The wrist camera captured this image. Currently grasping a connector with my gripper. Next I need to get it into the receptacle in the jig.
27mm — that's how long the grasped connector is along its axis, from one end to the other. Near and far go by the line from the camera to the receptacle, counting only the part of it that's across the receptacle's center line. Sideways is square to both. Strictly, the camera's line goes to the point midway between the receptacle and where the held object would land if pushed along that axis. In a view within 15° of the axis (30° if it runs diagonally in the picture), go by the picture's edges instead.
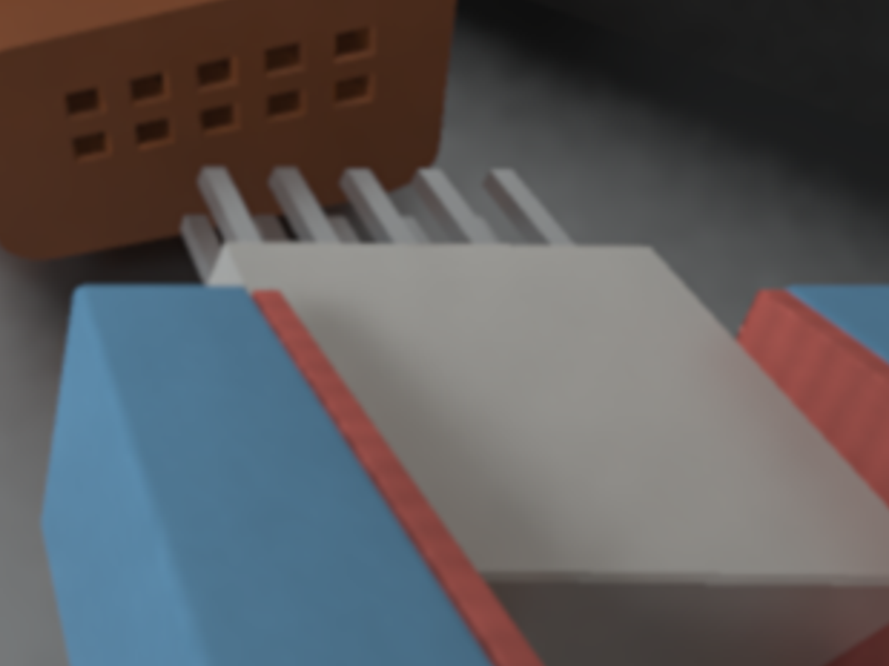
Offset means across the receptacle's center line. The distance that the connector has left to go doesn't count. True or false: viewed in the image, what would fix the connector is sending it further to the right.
False

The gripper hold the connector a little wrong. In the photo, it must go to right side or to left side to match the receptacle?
Left side

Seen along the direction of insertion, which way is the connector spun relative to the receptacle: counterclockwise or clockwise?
It's spun clockwise.

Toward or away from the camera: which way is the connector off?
Away from the camera

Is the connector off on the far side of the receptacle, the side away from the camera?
Yes
